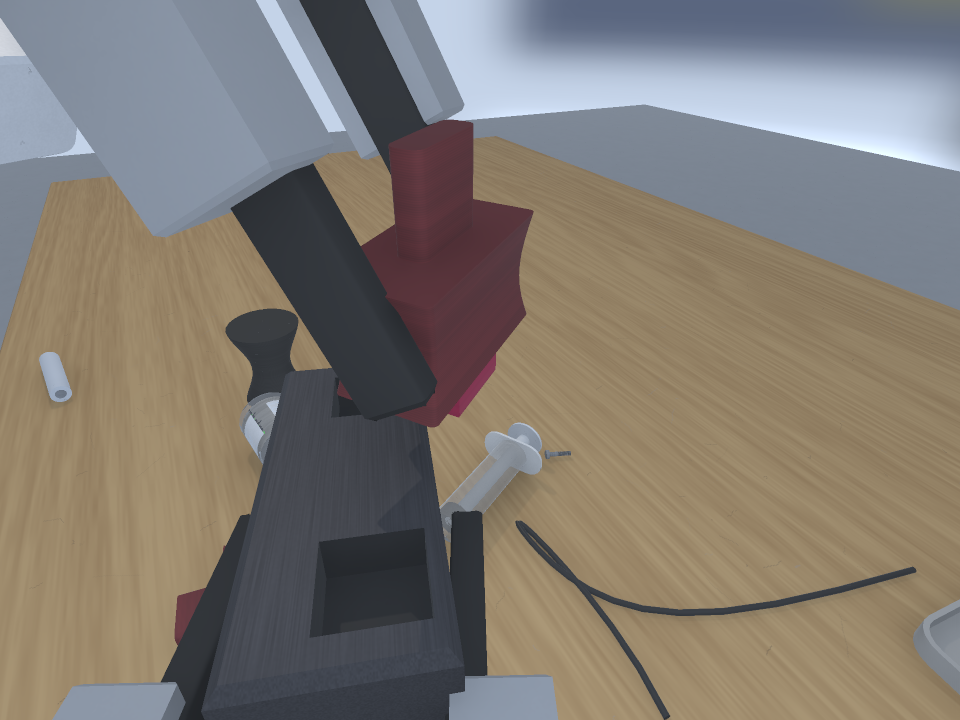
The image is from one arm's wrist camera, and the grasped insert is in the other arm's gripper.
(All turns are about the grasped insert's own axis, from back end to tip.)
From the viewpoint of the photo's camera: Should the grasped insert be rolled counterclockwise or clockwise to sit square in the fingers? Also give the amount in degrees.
10° counterclockwise
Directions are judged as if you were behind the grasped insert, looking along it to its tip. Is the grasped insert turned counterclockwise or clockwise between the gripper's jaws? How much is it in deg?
10° clockwise
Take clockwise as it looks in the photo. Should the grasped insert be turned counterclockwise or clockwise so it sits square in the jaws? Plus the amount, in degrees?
10° counterclockwise
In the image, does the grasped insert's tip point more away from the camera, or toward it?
Away
